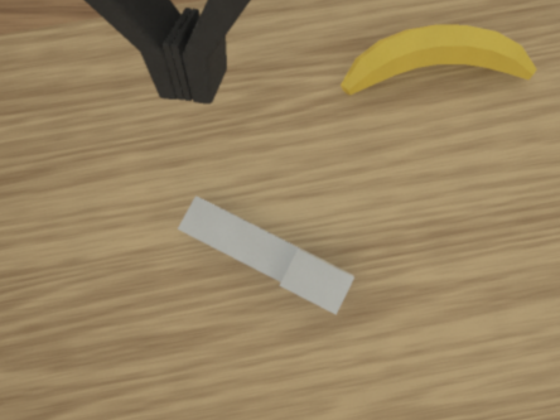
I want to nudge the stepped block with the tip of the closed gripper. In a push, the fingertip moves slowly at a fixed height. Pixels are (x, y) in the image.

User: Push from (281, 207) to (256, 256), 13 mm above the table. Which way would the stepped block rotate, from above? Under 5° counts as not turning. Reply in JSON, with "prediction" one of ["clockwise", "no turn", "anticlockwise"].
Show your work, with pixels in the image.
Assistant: In the image, it goes mostly down.
The center of mass is at (280, 260).
The push's line passes left of the center of mass.
Pushing down, left of the center of mass, turns it counterclockwise.
Answer: {"prediction": "anticlockwise"}
